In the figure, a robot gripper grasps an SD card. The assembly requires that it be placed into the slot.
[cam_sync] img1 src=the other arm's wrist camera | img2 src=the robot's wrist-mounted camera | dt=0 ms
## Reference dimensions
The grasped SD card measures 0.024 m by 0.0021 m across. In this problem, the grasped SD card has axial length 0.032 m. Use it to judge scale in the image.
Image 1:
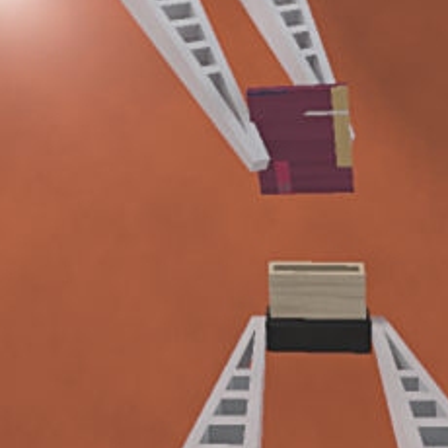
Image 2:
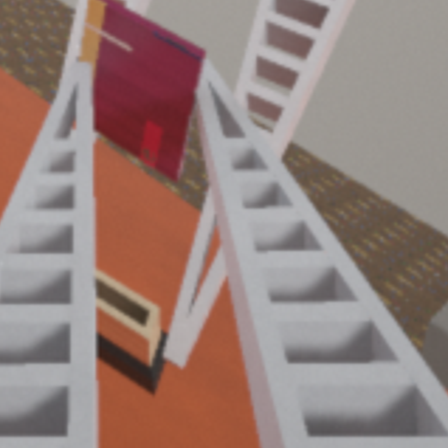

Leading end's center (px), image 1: (307, 191)
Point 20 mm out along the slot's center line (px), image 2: (87, 240)
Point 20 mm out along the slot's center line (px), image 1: (314, 203)
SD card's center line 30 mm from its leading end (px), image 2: (144, 29)
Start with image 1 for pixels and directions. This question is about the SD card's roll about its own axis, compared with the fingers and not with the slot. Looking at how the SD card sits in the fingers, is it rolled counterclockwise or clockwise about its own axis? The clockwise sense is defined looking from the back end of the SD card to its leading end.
Clockwise
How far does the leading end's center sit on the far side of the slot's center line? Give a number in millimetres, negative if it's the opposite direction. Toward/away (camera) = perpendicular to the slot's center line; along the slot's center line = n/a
-14
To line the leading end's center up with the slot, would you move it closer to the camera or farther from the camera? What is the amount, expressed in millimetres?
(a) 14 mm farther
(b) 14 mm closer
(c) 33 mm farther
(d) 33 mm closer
a
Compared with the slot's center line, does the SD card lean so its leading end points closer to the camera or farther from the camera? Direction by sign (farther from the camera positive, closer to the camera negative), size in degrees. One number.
16
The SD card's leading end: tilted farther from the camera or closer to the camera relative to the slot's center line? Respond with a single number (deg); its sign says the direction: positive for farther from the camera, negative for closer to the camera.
16
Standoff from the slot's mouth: 31 mm
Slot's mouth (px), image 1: (316, 268)
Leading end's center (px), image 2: (124, 145)
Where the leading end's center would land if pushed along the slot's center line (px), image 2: (129, 218)
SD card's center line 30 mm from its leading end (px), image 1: (296, 94)
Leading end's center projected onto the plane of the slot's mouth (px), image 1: (310, 300)
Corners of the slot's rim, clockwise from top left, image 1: (273, 264), (358, 265), (359, 271), (273, 271)
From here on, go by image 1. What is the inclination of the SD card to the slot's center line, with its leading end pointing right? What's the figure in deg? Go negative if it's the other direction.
3
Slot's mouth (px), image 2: (92, 285)
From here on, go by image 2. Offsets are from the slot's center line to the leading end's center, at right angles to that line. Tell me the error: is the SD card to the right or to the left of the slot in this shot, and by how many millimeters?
To the right, 9 millimeters
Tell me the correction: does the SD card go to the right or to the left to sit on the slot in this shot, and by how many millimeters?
To the left, 9 millimeters
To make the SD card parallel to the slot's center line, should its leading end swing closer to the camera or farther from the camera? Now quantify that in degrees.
Farther, 12°
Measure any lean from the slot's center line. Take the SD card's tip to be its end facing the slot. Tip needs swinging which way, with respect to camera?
Away from the camera.
